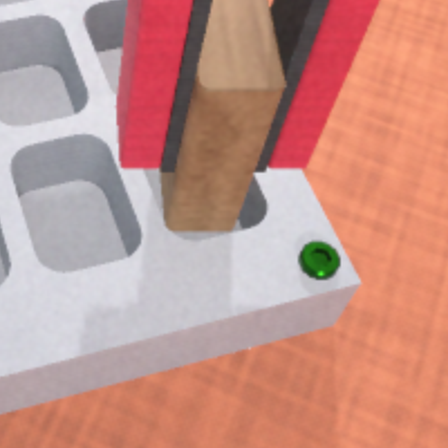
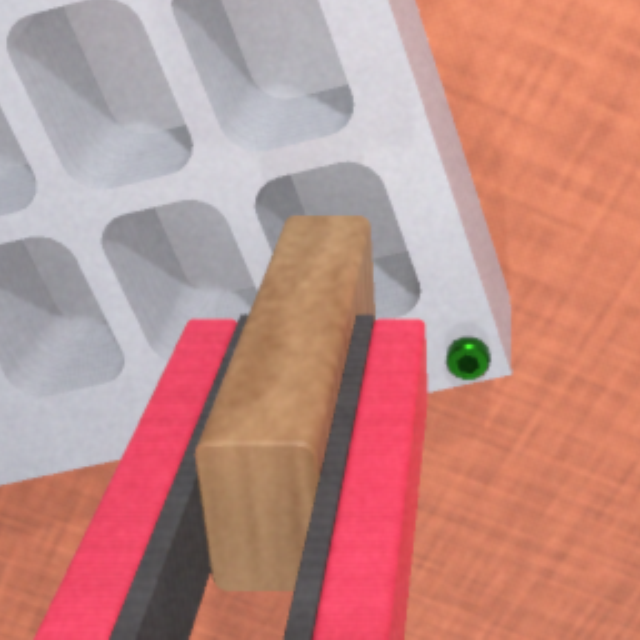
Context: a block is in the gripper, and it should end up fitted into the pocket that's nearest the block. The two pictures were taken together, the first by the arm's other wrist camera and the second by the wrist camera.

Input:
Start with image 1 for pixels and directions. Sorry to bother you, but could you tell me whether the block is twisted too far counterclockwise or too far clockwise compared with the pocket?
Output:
Clockwise
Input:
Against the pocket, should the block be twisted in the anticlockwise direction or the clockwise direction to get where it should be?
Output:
anticlockwise
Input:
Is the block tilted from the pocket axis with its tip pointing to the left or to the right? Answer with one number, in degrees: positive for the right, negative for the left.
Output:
0
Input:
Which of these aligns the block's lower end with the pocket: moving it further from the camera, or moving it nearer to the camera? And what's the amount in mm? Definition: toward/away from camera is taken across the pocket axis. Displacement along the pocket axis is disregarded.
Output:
further, 3.7 mm
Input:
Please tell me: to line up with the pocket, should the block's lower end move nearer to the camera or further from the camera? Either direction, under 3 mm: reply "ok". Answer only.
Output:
further
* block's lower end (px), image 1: (194,183)
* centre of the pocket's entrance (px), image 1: (197,170)
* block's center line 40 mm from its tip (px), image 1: (233,36)
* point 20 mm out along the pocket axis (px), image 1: (214,105)
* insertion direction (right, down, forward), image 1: [0.00, 0.59, 0.81]
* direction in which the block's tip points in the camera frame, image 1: [0.00, 0.59, 0.81]
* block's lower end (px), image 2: (331,274)
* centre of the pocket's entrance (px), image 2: (339,249)
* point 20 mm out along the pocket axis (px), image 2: (311,346)
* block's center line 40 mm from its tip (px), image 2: (263,518)
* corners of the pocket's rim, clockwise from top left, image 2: (244,185), (373,154), (429,310), (307,338)
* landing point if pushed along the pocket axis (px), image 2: (332,269)
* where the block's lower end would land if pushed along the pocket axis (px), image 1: (193,186)
